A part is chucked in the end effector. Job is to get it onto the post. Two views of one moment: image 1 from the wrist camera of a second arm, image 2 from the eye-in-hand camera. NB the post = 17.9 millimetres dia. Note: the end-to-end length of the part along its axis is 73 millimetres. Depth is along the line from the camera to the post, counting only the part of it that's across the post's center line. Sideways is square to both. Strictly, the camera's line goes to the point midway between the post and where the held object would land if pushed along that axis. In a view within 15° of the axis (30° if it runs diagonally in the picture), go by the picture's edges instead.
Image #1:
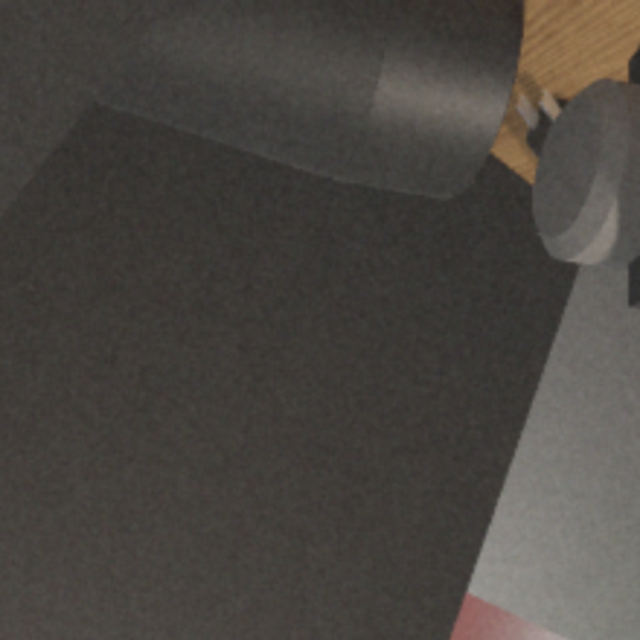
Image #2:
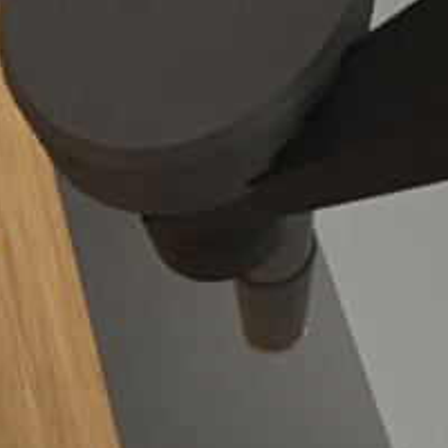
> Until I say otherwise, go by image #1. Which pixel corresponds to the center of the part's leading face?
[469, 74]
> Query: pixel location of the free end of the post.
[564, 169]
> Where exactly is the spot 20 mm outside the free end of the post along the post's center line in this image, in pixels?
[394, 136]
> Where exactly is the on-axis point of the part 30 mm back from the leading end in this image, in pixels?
[211, 18]
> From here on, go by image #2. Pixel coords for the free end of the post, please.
[270, 158]
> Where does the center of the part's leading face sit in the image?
[219, 215]
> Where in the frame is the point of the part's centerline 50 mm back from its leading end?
[192, 82]
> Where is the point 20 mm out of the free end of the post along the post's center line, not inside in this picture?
[269, 109]
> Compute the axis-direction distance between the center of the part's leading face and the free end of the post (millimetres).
8 mm
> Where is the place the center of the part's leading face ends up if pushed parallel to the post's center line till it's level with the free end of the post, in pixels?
[222, 228]
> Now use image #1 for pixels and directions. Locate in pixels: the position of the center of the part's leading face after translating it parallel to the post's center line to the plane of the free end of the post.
[530, 87]
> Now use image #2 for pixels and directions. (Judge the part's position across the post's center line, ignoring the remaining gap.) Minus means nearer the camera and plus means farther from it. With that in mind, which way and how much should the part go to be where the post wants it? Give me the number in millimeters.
+12 mm
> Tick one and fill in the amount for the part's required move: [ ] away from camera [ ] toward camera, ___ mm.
Away from camera, 12 mm
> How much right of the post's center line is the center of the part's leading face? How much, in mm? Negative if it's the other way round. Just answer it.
-10
